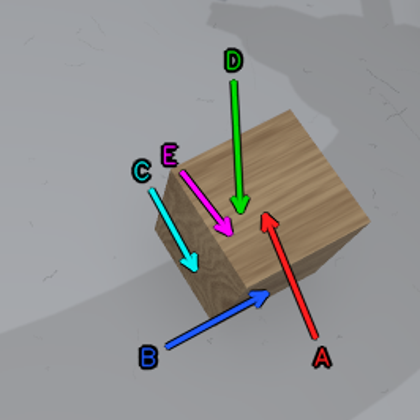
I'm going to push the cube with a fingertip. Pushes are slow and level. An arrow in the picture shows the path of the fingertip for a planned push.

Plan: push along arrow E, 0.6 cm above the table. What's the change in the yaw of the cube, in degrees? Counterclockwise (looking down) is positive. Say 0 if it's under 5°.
0
